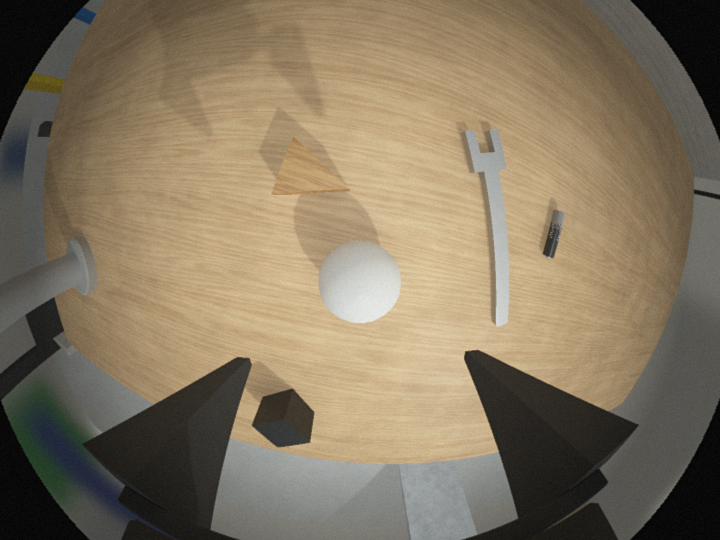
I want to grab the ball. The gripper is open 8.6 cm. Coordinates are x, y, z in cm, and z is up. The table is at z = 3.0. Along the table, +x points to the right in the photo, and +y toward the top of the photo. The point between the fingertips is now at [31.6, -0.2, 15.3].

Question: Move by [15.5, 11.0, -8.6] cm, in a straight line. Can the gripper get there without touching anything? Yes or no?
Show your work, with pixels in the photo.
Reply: Path of the gripper's tip: [357, 364] to [542, 154]
Height above the table: 12.3 cm to 3.7 cm
Nothing is in the way.
Answer: Yes

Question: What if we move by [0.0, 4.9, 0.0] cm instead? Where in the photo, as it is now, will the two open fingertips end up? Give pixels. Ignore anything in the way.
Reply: [226, 238] and [486, 231]

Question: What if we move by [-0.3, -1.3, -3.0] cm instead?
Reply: [269, 346] and [431, 342]

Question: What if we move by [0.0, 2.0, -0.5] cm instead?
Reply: [244, 311] and [469, 304]

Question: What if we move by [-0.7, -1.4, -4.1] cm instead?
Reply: [270, 336] and [420, 332]
